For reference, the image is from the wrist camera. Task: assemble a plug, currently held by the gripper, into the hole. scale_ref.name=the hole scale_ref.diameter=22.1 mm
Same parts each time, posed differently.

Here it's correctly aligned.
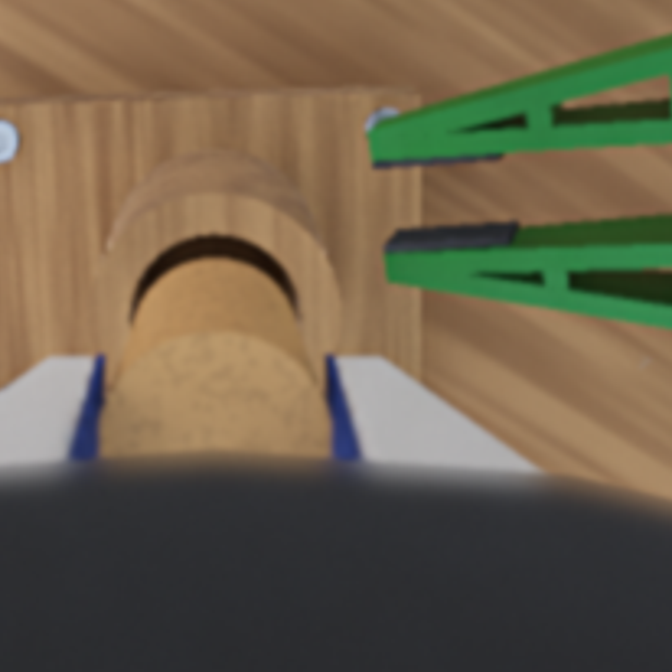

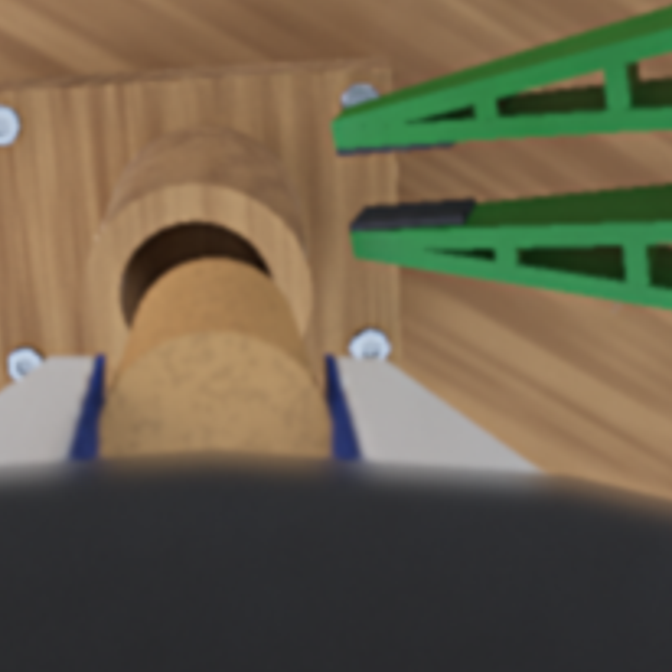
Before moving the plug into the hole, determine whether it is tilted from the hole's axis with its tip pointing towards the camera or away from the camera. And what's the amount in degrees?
4 degrees away
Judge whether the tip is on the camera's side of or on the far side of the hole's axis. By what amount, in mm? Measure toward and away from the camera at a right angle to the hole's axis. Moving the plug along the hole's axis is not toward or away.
4.0 mm to the camera's side
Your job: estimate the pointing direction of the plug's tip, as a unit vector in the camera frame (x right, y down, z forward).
[0.00, -0.22, 0.98]

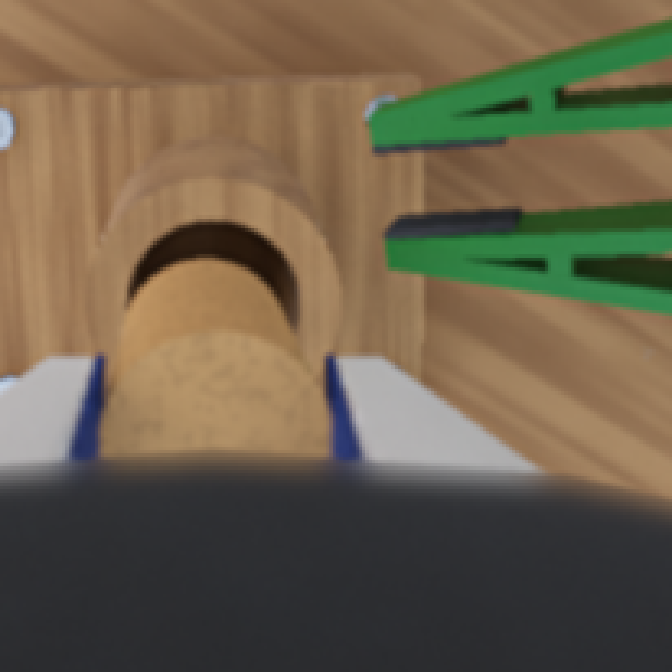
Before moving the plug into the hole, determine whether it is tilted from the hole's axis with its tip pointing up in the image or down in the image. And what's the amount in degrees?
0 degrees
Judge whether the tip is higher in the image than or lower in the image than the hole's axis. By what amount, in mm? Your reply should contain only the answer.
2.4 mm lower
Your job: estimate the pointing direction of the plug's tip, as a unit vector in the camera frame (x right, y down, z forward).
[-0.04, -0.22, 0.98]

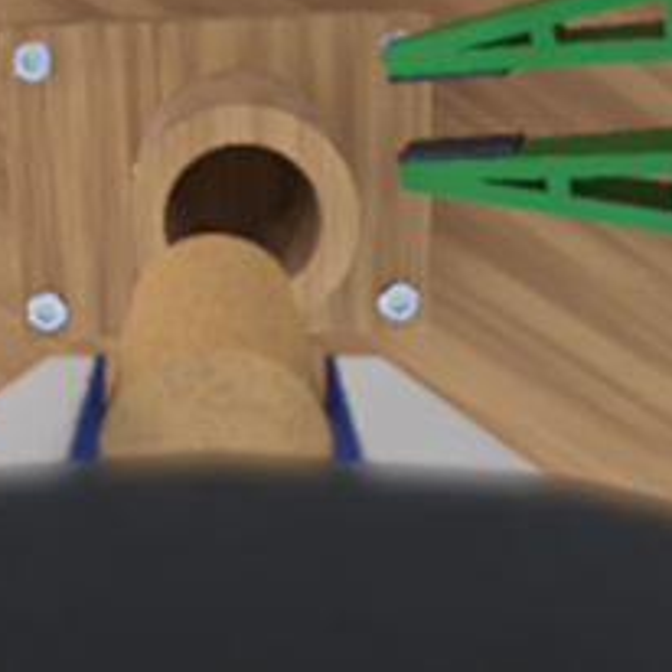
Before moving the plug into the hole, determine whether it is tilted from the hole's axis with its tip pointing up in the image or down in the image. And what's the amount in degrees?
4 degrees up
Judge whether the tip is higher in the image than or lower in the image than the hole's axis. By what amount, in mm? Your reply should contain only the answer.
5.1 mm lower
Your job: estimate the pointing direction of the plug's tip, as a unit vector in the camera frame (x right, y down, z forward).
[0.00, -0.33, 0.94]

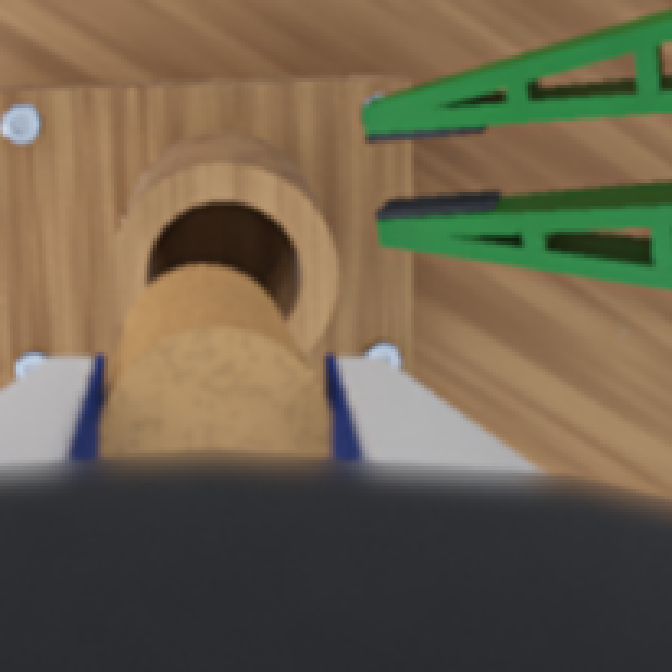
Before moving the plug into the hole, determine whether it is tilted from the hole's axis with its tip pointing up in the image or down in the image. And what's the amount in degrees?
1 degree down
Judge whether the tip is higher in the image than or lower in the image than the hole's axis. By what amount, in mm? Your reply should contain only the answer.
2.3 mm lower
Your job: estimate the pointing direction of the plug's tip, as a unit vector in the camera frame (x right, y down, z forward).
[-0.04, -0.19, 0.98]

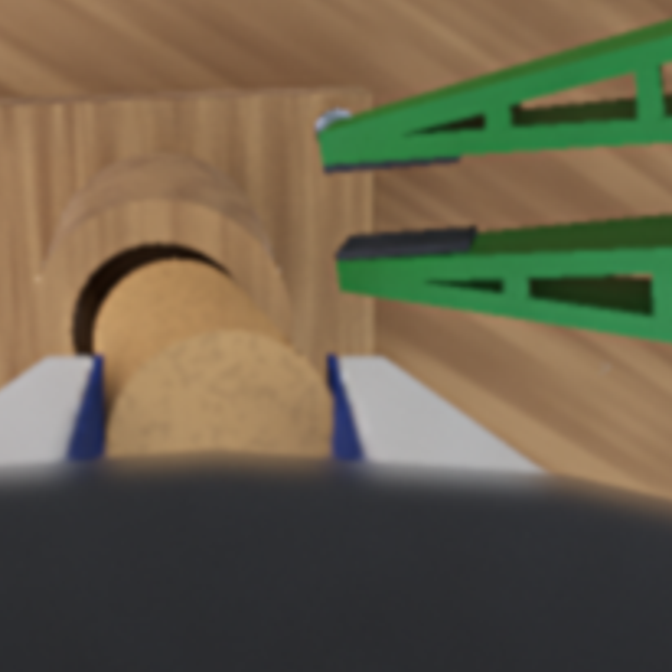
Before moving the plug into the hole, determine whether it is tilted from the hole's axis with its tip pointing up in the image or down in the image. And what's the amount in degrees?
0 degrees
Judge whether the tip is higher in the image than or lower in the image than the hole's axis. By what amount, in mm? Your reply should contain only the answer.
0.7 mm lower
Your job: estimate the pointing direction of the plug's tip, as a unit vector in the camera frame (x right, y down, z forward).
[-0.14, -0.22, 0.97]

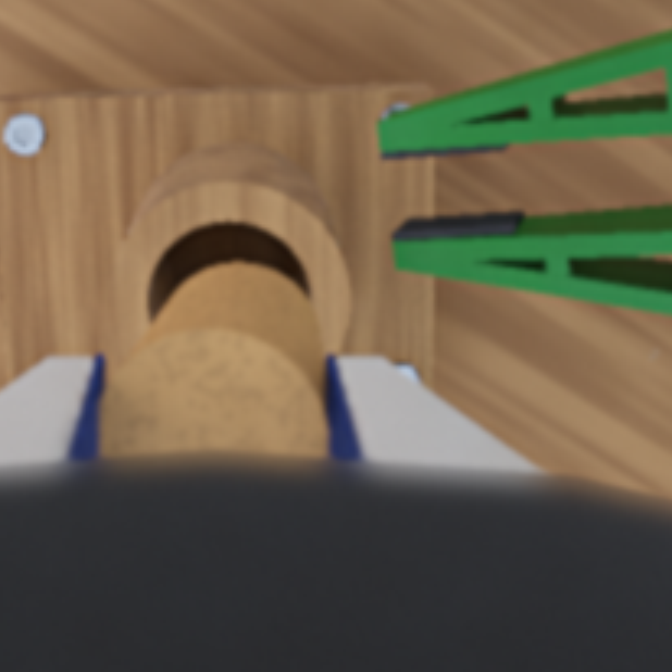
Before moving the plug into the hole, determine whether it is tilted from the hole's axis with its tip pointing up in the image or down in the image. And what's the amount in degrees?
1 degree down
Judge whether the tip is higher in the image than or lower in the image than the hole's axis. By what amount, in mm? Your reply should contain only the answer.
0.9 mm lower
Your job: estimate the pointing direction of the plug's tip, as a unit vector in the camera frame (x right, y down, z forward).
[0.09, -0.20, 0.98]

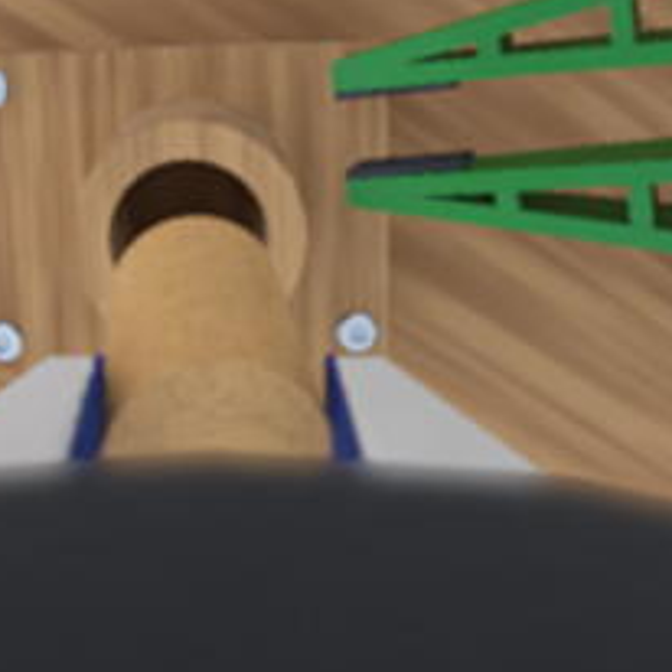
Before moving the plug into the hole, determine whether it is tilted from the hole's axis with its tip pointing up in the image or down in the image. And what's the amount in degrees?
13 degrees up
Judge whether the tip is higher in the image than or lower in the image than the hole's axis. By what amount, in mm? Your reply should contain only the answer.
2.1 mm lower
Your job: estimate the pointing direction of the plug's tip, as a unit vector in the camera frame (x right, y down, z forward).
[-0.07, -0.41, 0.91]
